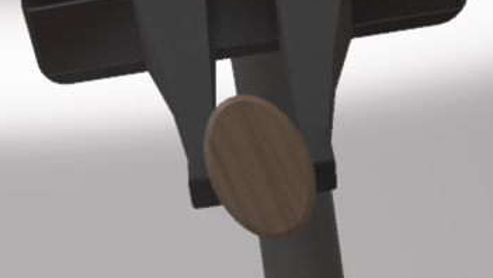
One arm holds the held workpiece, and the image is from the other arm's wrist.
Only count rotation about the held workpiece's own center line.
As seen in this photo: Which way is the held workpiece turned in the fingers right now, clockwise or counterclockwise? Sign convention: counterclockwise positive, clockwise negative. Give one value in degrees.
17
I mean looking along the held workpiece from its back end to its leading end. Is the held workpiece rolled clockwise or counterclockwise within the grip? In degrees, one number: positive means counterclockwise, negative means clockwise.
-17
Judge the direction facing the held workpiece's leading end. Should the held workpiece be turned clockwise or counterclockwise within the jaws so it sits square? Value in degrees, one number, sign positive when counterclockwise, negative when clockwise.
-17
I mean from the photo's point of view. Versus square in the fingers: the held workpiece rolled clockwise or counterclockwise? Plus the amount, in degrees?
17° counterclockwise
